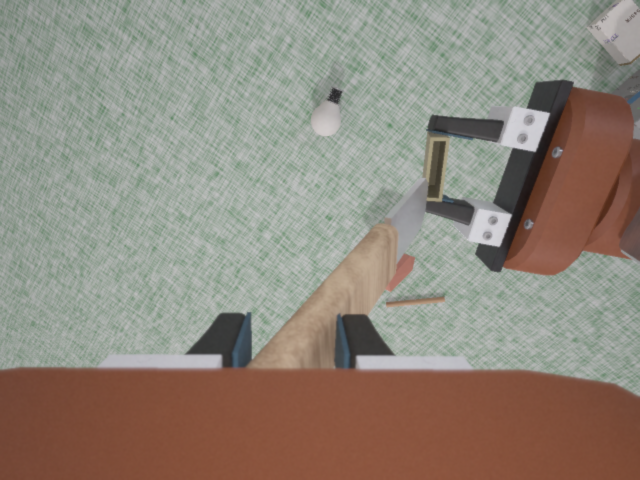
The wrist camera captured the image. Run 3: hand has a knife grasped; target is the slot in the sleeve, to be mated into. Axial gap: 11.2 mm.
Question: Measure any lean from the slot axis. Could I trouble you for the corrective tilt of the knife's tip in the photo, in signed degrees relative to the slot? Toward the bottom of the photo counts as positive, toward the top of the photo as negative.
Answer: +8°

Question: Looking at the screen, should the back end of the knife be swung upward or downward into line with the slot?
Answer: upward

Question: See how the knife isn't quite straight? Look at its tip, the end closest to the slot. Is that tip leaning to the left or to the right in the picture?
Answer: Right

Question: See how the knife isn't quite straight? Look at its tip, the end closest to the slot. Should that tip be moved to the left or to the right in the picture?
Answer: Left

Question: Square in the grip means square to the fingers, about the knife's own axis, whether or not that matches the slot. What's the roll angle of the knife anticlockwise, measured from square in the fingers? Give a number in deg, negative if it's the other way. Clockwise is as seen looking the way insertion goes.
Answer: 5

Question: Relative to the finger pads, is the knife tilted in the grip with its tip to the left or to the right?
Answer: right

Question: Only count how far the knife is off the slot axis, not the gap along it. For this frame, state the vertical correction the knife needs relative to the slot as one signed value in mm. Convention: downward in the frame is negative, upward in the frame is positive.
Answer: +10.3 mm

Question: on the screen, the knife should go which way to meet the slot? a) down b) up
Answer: b
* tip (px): (425, 197)
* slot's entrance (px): (436, 170)
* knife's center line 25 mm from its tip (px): (408, 218)
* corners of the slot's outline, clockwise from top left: (433, 140), (446, 141), (438, 198), (426, 197)
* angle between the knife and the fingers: 35 deg
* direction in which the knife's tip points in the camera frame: [0.48, -0.44, 0.76]
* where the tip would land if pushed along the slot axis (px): (424, 191)
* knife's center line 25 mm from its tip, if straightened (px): (428, 212)
